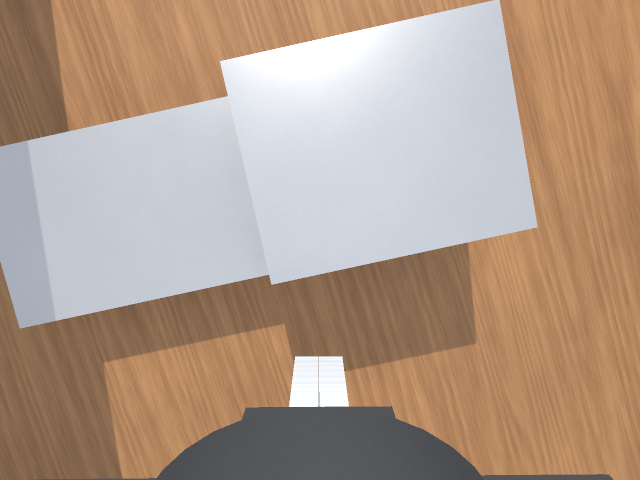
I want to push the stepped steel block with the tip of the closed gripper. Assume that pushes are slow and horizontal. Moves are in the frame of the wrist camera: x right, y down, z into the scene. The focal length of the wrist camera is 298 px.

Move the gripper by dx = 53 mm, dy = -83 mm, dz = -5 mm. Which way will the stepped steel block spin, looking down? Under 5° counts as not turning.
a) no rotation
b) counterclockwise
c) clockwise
b

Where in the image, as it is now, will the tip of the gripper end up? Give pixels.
(480, 123)

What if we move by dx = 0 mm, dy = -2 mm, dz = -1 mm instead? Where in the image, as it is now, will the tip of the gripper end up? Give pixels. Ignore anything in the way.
(318, 365)

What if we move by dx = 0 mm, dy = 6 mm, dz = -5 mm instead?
(318, 392)
